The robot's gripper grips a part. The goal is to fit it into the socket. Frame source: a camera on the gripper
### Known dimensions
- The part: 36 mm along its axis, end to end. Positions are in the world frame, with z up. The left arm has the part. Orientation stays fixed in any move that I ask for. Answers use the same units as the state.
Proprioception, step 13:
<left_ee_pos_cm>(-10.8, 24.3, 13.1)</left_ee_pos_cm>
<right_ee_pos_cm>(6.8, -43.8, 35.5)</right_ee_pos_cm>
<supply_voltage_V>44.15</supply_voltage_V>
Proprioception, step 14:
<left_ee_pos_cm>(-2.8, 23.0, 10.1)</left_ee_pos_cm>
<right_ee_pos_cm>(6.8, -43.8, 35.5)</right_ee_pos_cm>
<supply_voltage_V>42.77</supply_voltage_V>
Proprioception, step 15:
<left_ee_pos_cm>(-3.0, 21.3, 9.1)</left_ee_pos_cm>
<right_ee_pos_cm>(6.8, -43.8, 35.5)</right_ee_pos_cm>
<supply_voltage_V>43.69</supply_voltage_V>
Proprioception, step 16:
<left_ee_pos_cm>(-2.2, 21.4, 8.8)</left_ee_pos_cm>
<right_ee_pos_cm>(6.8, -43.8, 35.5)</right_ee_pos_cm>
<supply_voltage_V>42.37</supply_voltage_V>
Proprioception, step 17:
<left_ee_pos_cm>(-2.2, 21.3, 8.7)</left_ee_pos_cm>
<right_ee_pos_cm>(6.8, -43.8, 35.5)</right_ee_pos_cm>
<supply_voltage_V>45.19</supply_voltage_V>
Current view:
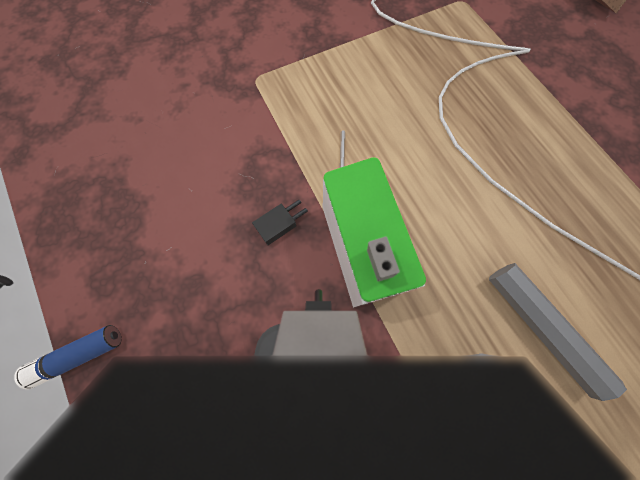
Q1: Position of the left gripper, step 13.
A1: (-10.8, 24.3, 13.1)
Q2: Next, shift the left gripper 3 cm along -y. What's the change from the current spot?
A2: (0.0, -3.0, 0.0)
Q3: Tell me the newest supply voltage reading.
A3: 45.19 V
